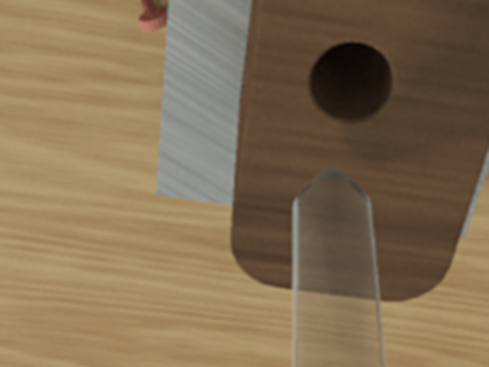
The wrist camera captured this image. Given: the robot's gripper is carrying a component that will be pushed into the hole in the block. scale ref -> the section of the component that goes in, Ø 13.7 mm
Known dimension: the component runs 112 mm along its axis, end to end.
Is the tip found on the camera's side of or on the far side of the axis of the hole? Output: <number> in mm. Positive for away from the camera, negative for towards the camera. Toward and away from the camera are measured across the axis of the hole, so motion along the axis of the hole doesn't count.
11.4
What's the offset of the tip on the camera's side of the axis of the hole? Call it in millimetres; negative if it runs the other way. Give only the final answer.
-11.4
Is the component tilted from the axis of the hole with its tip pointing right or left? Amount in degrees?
0°
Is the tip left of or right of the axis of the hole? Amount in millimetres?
4.9 mm left
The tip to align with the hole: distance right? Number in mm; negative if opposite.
4.9
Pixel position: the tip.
(330, 173)
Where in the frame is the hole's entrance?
(351, 83)
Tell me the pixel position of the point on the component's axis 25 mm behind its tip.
(334, 255)
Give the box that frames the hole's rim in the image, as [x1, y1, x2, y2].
[310, 42, 392, 121]
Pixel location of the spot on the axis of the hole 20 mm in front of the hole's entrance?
(356, 141)
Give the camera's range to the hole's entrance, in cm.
19.9 cm
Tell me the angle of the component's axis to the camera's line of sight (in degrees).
31
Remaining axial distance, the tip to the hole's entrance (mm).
10.9 mm
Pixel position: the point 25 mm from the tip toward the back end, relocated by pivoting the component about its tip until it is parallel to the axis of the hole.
(334, 256)
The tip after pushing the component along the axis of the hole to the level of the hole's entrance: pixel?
(328, 142)
